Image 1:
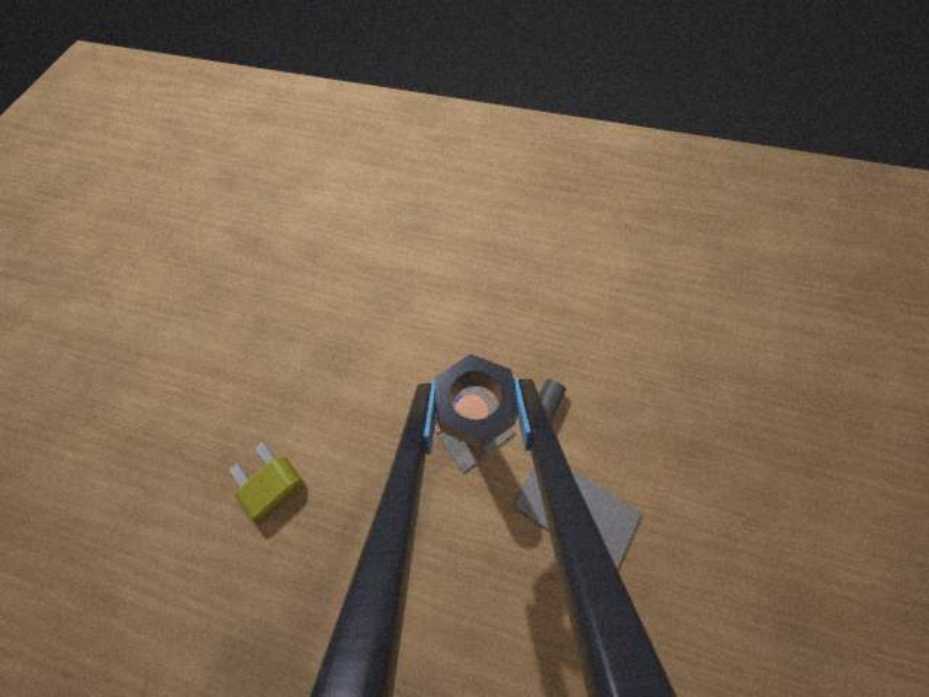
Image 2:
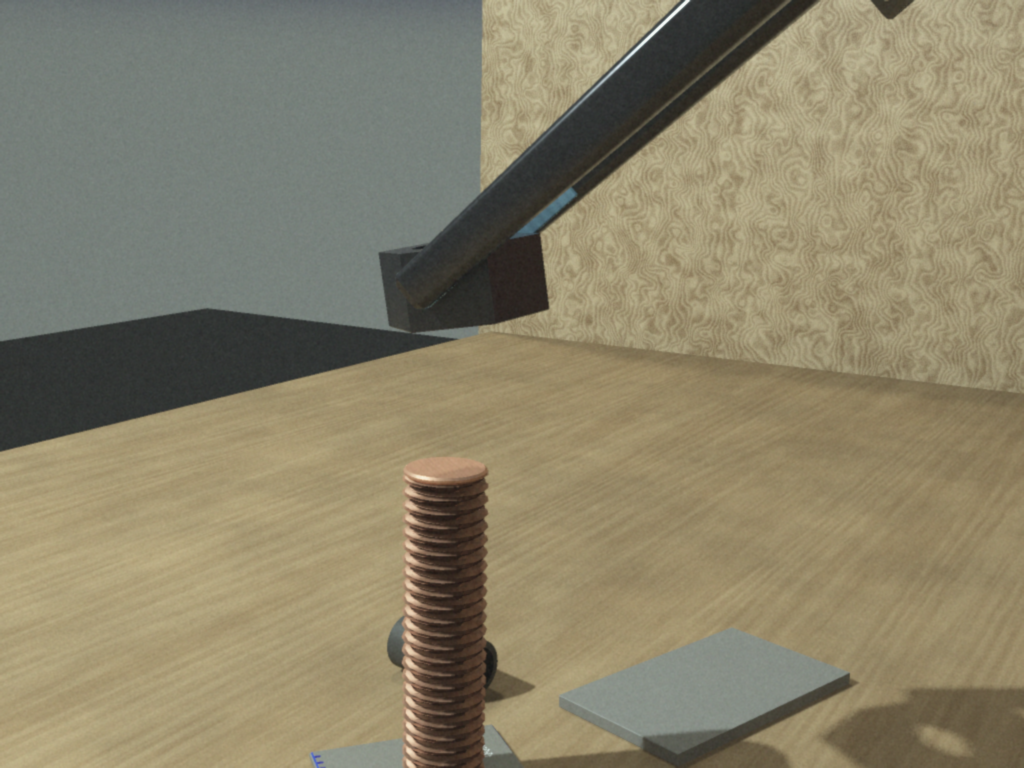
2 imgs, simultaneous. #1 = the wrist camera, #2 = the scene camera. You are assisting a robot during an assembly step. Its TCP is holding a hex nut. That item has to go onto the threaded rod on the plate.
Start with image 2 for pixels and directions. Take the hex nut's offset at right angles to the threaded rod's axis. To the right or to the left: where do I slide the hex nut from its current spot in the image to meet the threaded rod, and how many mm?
To the left, 4.8 mm
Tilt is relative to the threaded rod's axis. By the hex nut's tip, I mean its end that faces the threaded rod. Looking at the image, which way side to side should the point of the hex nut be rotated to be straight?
Left
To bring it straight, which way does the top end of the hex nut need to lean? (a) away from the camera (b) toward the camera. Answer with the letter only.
b
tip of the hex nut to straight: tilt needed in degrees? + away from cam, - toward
+2°
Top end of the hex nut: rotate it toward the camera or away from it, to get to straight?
Toward
